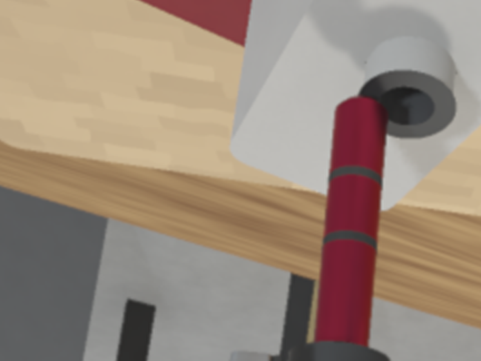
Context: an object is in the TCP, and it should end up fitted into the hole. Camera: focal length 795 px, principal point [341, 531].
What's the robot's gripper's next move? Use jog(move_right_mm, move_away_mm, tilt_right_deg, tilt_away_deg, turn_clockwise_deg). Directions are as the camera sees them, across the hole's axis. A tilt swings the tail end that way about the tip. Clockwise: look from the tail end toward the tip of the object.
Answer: jog(5.1, 0.1, -2, -3, 0)

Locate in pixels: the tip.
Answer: [362, 107]

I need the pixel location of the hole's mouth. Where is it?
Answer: [406, 106]

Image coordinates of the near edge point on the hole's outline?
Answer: [409, 86]

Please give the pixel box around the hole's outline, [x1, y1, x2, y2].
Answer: [378, 86, 434, 125]

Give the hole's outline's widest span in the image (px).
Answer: 57 px

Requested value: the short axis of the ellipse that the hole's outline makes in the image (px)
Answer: 39 px

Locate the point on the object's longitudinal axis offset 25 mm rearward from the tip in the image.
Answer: [343, 315]

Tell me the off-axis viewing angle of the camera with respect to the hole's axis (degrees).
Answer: 53 degrees

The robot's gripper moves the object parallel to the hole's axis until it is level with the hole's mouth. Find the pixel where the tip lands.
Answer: [363, 99]

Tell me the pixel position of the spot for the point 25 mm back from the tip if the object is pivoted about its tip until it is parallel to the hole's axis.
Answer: [335, 309]
